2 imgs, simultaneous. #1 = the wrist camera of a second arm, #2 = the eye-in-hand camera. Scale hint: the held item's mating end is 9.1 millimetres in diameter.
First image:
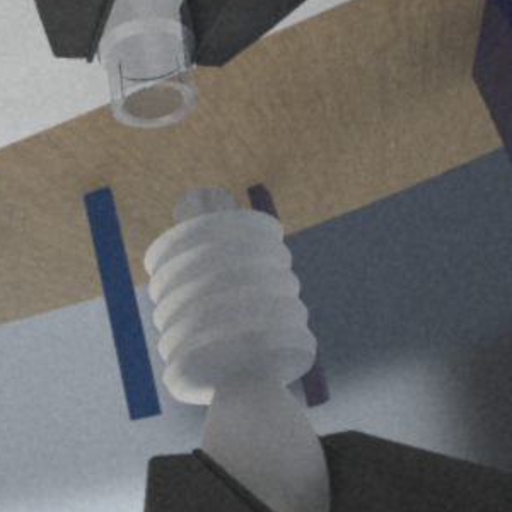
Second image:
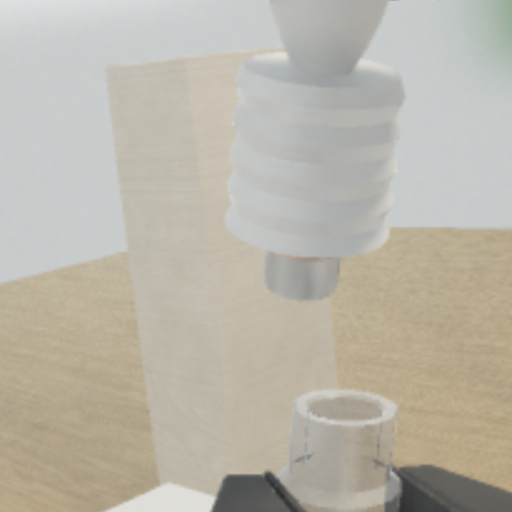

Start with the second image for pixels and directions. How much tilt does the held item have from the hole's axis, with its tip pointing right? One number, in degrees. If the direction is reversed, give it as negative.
-3
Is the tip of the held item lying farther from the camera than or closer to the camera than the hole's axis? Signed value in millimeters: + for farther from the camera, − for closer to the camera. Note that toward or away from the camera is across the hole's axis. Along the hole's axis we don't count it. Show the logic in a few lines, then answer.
The second image: tip at x=300, y=285, hole at x=345, y=406
The first image: tip at x=203, y=204, hole at x=154, y=105
Let g be the gap along the axis, d the offset away from the second image's camera, and s the offset to the right in the second image
s ≈ -6.7 mm
In the second image it looks 14.6 mm out along the axis: 0.94 g + 0.35 d + 0.01 s = 14.6
In the first image it looks 5.2 mm across the axis (right is positive): -0.58 d - 0.81 s = 5.2
Solving: g = 15.5 mm, d = 0.4 mm
So: +0.4
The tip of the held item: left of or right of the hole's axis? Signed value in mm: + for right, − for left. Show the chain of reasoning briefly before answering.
Tip at x=300, y=285, hole at x=345, y=406
Gap along the axis ≈ 15.6 mm
Pushed straight in, it lands at x=293, y=402
Its miss has a component of 52.6 px left
Scale that way ≈ 7.87 px/mm
Offset = 52.6 / 7.87 = 6.7 mm
So: -6.7
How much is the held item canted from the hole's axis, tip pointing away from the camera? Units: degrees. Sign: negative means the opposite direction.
+11
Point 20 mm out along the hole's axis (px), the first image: x=170, y=226
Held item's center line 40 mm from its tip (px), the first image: x=262, y=471
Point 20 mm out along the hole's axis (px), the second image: x=356, y=254
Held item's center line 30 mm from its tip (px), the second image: x=323, y=48
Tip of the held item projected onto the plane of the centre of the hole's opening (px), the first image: x=188, y=114
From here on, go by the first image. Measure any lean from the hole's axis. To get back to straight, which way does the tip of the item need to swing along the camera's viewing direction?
Toward the camera
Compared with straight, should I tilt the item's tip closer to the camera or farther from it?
Closer to the camera.
